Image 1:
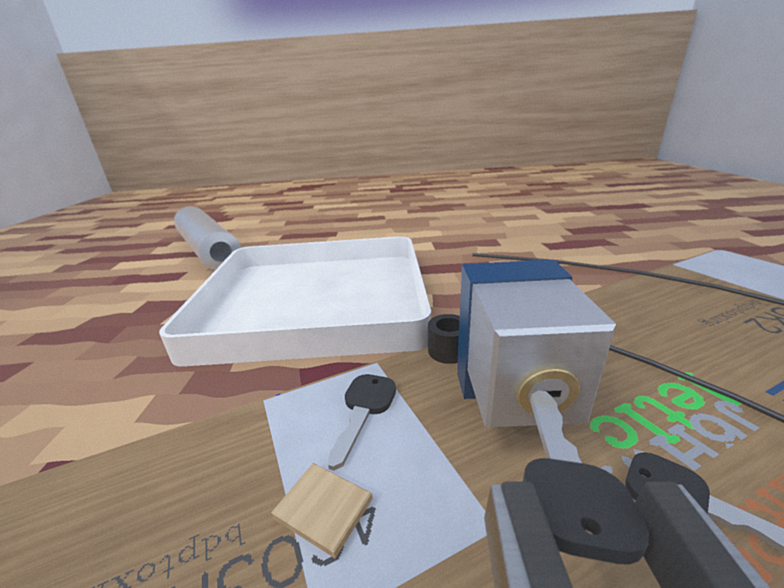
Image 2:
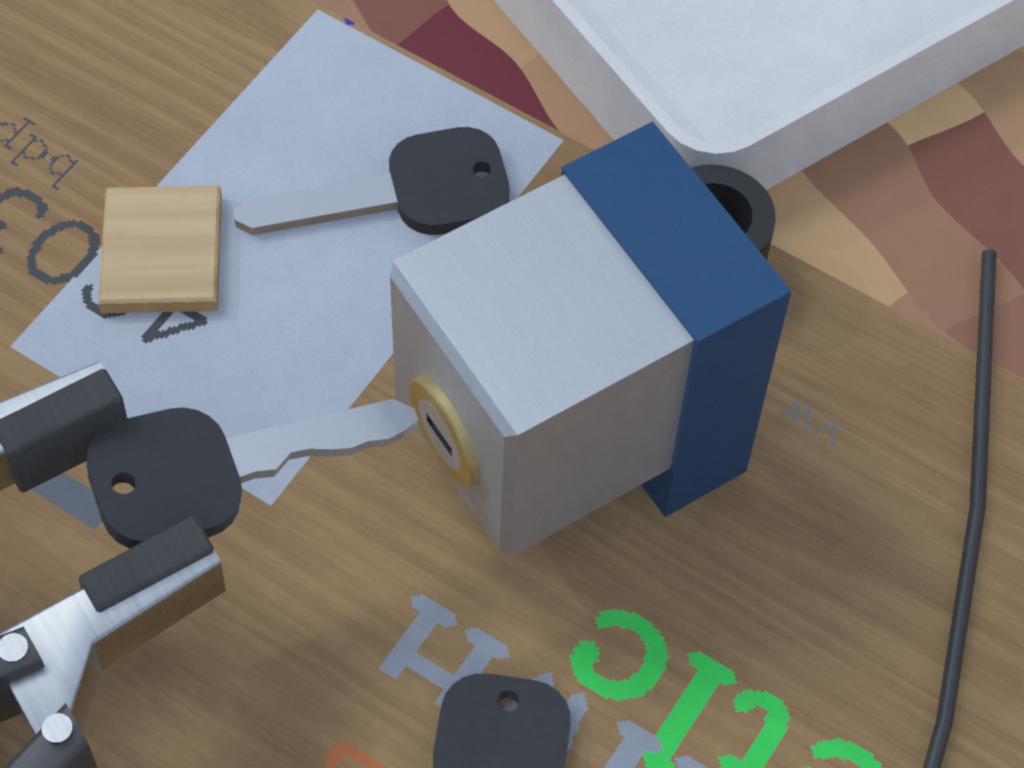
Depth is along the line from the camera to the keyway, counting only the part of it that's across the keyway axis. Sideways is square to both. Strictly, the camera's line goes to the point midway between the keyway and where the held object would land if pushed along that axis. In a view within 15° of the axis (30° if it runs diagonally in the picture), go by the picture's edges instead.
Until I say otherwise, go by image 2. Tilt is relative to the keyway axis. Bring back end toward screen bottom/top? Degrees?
Toward screen bottom, 14°
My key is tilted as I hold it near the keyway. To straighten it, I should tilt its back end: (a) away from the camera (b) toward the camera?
a
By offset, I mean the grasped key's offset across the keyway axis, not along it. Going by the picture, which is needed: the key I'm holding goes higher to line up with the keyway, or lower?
lower
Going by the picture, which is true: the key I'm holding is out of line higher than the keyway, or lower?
higher
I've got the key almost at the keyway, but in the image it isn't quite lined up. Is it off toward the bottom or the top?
top
